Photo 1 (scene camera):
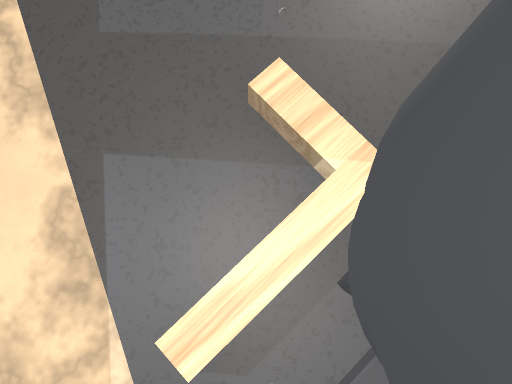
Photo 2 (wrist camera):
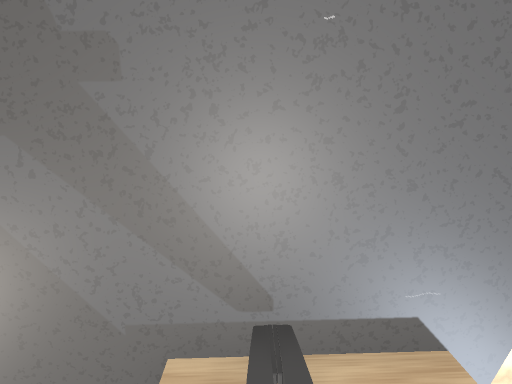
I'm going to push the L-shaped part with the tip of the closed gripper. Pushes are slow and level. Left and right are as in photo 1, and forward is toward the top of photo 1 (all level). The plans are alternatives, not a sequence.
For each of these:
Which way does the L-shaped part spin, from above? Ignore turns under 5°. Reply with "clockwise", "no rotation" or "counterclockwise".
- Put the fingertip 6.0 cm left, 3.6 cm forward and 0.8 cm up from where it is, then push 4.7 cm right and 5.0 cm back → counterclockwise
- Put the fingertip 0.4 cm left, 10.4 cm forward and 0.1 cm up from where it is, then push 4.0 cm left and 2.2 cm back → counterclockwise
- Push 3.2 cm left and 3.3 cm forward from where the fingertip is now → no rotation
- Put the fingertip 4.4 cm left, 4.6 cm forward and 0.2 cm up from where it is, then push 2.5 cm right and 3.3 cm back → no rotation
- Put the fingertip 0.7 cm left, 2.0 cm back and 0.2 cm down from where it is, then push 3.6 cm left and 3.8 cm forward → clockwise
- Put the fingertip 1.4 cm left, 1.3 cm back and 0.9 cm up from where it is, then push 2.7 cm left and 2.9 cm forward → clockwise
